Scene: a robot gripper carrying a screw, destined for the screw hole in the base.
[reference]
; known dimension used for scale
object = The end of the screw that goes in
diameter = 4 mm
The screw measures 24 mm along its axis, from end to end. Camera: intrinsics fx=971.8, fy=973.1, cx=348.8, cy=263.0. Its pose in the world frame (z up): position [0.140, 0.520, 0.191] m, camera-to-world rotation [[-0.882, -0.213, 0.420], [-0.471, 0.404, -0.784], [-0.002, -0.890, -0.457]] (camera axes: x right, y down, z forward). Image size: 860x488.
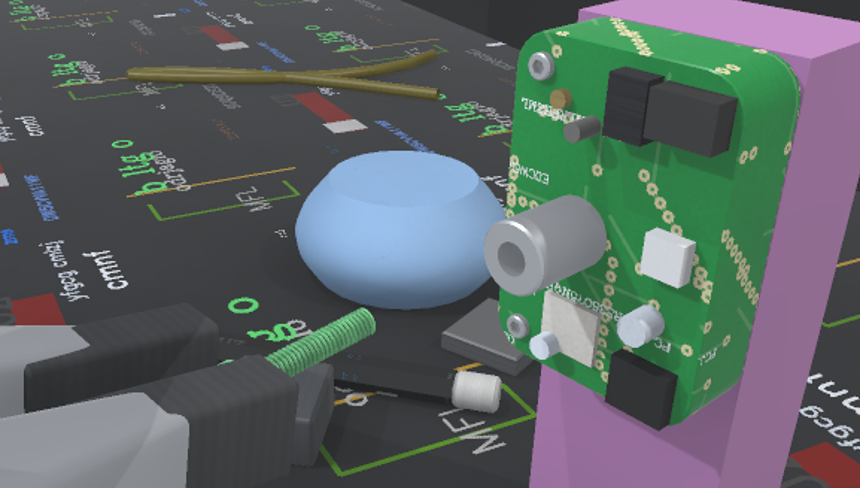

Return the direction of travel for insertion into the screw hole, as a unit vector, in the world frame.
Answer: [-0.37, -0.93, 0.00]

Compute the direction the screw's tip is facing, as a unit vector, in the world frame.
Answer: [-0.40, -0.91, 0.10]

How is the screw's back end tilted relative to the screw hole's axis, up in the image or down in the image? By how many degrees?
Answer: 4° down

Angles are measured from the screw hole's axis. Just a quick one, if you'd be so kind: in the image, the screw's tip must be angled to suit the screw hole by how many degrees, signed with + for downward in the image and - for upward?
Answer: +4°

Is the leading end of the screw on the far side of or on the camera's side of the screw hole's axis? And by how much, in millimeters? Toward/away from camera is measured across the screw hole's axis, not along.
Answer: 0 mm

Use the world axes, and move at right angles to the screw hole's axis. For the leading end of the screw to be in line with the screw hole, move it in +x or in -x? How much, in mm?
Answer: 0 mm

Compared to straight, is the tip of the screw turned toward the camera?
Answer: Yes

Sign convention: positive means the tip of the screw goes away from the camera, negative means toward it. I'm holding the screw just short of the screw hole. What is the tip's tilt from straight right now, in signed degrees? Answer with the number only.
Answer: -5
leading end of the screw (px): [367, 320]
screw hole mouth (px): [511, 259]
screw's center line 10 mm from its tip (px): [308, 351]
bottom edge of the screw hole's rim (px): [518, 275]
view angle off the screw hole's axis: 46°
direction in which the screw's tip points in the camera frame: [0.78, -0.37, 0.50]
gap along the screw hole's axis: 29 mm
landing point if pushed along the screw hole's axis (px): [509, 258]
